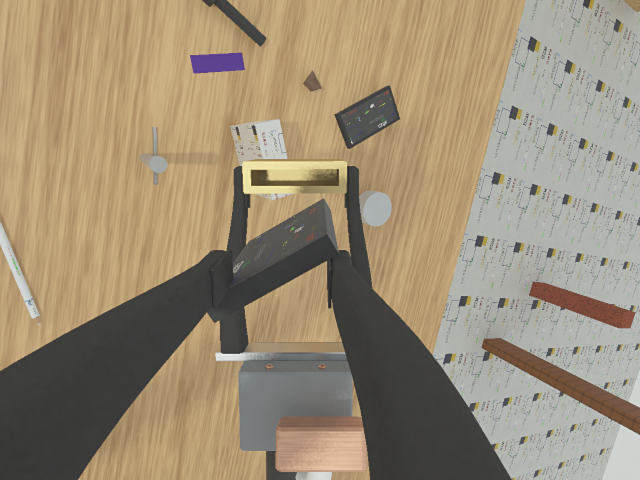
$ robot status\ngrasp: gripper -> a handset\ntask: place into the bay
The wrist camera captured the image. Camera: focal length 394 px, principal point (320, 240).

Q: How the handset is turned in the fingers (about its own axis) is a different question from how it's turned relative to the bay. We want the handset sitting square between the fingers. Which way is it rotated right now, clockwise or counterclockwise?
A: Right now it's rotated counterclockwise, by 29.9°.
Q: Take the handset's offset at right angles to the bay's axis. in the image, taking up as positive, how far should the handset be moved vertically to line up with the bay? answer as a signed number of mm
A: +28.2 mm
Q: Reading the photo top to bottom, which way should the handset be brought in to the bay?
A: Toward the top
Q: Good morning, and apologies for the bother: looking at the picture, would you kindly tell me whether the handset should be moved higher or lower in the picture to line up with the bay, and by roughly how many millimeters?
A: Higher, by 28.2 mm
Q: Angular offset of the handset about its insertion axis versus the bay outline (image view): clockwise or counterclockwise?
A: counterclockwise
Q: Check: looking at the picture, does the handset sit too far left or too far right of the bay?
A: Too far left
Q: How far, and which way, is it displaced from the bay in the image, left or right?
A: 2.9 mm left
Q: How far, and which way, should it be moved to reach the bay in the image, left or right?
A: 2.9 mm right
